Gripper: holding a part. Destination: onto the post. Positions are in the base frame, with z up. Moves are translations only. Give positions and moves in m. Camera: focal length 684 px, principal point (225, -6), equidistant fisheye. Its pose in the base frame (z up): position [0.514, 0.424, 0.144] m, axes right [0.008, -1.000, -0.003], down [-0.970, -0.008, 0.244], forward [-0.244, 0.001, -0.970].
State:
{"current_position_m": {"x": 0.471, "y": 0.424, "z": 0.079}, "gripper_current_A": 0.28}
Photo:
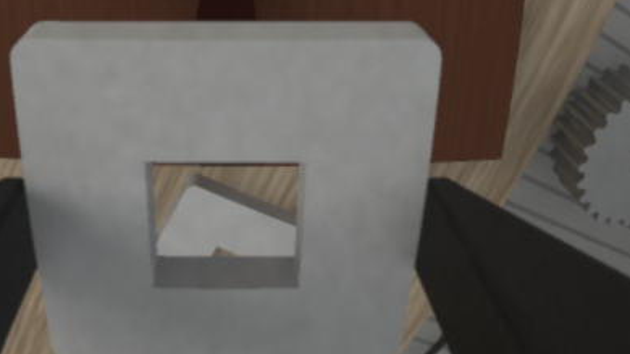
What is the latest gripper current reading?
0.28 A
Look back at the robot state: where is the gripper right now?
{"x": 0.471, "y": 0.424, "z": 0.079}
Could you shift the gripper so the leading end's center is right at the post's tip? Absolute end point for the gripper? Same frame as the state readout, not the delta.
{"x": 0.477, "y": 0.424, "z": 0.074}
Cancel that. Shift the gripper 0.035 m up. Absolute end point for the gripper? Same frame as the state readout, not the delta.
{"x": 0.471, "y": 0.424, "z": 0.114}
